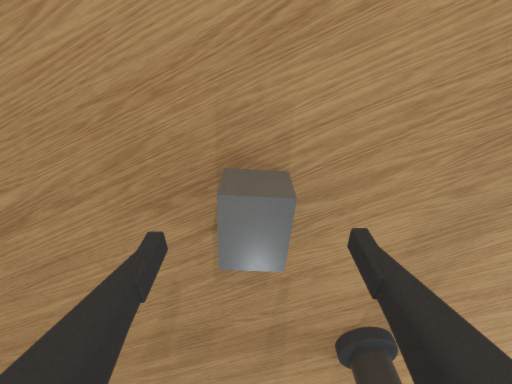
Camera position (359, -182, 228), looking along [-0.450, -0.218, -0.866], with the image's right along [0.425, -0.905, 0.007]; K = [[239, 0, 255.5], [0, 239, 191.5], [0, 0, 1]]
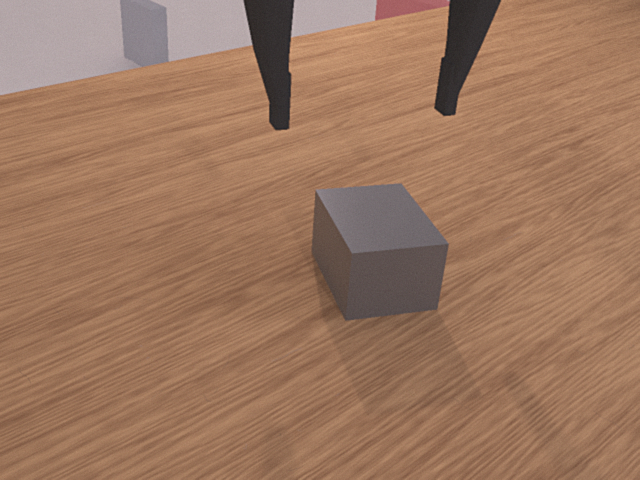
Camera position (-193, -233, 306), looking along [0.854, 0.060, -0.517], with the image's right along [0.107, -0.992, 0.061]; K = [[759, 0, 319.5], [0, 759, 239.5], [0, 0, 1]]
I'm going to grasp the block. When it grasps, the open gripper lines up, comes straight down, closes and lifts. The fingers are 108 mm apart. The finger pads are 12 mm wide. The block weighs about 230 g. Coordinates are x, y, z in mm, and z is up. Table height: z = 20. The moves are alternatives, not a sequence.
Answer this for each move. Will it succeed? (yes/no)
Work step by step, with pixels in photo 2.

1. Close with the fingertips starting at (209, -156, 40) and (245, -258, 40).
Open fingertips: (243, 262) and (402, 251)
Their height above the table: 20 mm
Way in: a finger hits the block at (424, 216).
Answer: no

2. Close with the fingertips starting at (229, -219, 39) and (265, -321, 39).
Open fingertips: (341, 257) and (493, 246)
Their height above the table: 19 mm
Way in: a finger hits the block at (329, 213).
Answer: no

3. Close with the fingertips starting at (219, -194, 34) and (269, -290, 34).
Open fingertips: (303, 267) and (447, 244)
Their height above the table: 14 mm
Way in: clear.
The fingers overlap it by 36 mm from their tips.
Width at the pads: 63 mm
Once gripped, the pads press on it about 5° from head-on.
Weight: about 230 g
Center of mass: (374, 248), 6 mm horizontally from the middle of where it's gripped
The pads can hold that.
Answer: yes
